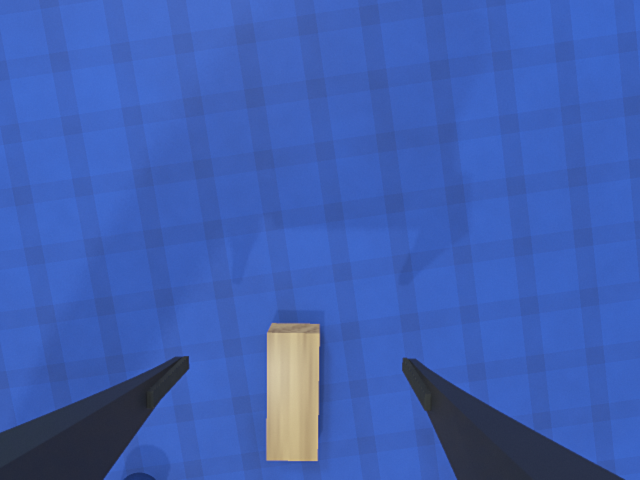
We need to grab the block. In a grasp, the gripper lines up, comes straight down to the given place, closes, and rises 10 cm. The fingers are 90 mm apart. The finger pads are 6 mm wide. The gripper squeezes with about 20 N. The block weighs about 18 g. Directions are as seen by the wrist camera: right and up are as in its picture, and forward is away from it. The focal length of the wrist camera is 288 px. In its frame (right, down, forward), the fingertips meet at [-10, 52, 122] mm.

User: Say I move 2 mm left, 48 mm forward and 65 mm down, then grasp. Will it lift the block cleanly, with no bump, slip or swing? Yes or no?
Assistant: Yes

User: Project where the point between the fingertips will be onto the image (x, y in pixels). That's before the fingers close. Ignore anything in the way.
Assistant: [298, 438]

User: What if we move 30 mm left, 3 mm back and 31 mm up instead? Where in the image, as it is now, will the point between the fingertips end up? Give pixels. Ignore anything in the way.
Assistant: [223, 291]

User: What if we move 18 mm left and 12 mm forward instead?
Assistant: [259, 352]
